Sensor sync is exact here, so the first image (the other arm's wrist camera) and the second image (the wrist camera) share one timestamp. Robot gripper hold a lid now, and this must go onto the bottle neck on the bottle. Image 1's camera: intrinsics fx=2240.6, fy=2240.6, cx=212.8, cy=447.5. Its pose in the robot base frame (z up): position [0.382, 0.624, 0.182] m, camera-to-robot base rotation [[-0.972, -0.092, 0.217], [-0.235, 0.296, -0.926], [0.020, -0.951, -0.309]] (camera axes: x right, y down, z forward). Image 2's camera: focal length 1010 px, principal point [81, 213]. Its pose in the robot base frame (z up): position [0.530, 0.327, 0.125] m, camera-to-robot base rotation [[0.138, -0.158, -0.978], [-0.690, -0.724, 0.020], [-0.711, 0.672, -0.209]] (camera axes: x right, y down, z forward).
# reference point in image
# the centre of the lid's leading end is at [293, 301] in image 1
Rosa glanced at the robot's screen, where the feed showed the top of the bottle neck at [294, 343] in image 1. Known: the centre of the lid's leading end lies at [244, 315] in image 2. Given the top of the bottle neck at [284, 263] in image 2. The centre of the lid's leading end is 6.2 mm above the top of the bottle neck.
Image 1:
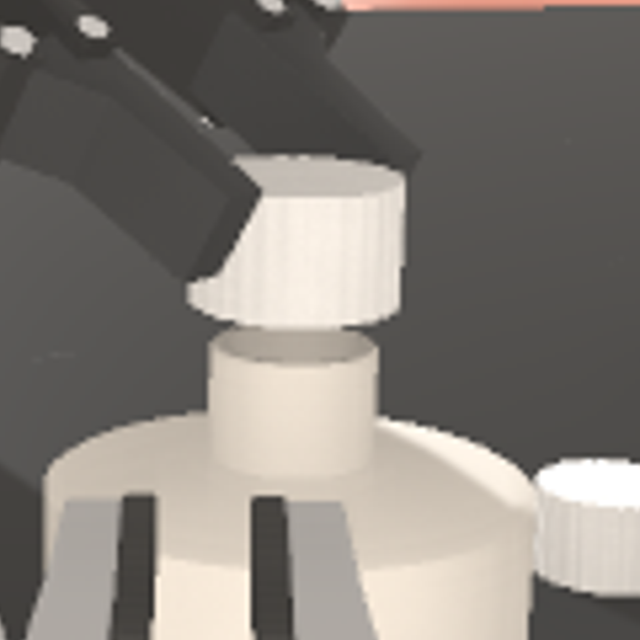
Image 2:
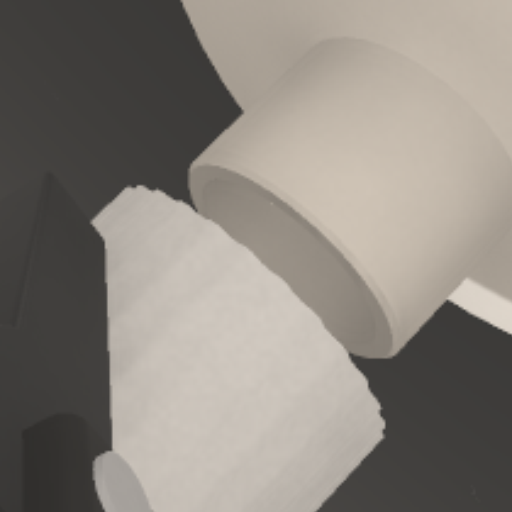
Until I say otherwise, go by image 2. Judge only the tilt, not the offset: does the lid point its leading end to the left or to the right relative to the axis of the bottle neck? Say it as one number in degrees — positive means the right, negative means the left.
0
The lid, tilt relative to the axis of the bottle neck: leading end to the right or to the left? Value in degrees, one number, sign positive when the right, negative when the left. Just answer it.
0
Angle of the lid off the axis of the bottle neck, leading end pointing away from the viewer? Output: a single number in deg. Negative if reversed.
0
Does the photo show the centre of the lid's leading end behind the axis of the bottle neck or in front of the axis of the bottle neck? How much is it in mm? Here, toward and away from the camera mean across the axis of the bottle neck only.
0.3 mm in front
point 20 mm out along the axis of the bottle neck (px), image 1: [298, 208]
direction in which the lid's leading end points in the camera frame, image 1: [-0.02, 0.95, 0.31]
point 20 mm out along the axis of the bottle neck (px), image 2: [129, 422]
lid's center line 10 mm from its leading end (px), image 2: [165, 395]
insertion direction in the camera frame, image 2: [0.71, -0.67, 0.21]
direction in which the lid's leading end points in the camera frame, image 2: [0.71, -0.67, 0.21]
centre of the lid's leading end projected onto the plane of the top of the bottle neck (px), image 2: [290, 267]
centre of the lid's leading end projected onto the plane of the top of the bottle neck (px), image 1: [292, 341]
